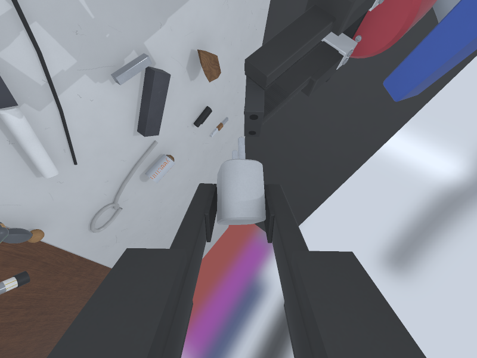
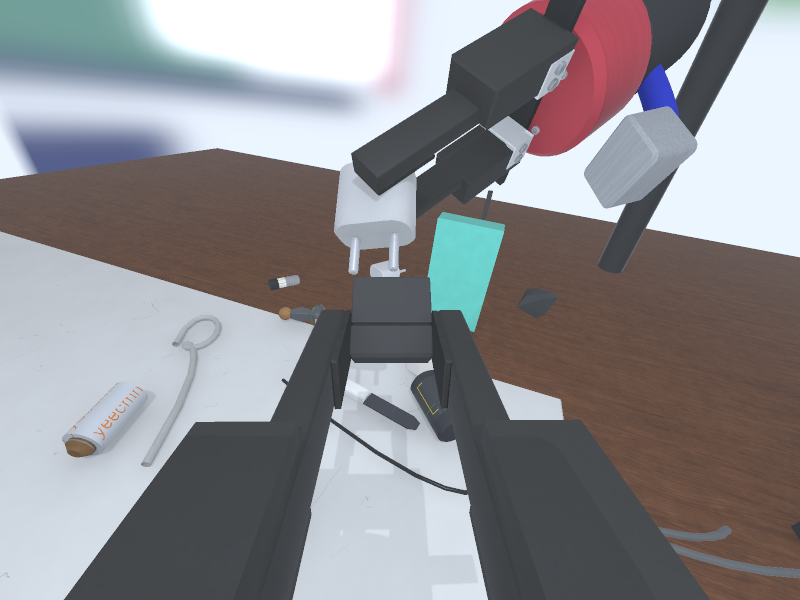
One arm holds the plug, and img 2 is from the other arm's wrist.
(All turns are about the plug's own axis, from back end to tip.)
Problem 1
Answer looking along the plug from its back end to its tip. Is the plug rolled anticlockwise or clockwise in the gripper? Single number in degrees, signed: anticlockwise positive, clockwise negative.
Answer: -14
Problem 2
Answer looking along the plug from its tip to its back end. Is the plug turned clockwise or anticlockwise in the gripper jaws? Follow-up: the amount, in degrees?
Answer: 14° anticlockwise
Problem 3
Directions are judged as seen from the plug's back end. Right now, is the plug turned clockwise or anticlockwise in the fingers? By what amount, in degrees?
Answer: 14° clockwise
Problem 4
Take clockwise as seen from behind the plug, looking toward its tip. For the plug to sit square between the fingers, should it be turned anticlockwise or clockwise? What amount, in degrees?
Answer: 14° anticlockwise
